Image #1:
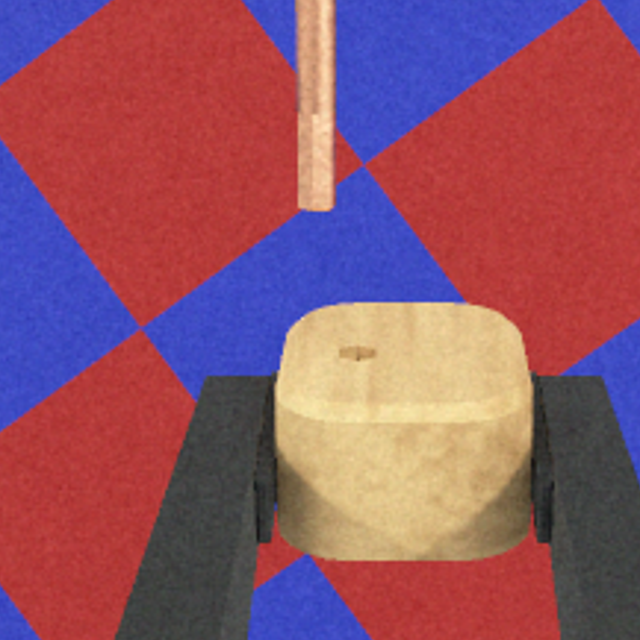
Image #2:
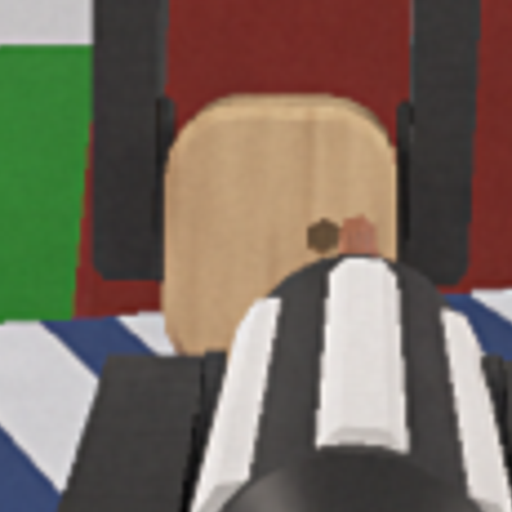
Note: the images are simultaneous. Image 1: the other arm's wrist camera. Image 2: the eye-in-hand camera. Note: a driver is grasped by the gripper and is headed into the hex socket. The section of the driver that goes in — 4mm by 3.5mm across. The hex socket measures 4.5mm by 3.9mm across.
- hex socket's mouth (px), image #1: [356, 353]
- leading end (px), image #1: [317, 208]
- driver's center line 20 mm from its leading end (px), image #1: [315, 11]
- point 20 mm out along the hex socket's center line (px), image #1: [355, 169]
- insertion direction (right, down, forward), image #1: [0.00, 0.98, 0.21]
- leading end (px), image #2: [357, 232]
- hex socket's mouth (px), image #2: [324, 237]
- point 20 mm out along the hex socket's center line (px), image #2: [321, 264]
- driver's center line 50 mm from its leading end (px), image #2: [355, 339]
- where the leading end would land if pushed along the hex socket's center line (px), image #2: [358, 211]
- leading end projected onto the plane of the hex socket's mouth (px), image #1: [319, 363]
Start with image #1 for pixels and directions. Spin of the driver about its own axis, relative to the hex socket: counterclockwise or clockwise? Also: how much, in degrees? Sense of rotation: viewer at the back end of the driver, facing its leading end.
Hard to tell from this view: probably between 32° clockwise and 2° clockwise. A closer look or another angle would help.
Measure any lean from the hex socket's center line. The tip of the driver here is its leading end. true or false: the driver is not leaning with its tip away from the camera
true
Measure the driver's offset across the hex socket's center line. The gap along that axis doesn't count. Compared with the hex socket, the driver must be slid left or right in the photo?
Right
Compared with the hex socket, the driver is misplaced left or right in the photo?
Left
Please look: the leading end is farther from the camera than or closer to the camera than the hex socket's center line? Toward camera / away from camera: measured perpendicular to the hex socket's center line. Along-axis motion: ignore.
closer
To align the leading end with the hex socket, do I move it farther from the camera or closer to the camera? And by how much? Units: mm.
farther, 2.8 mm
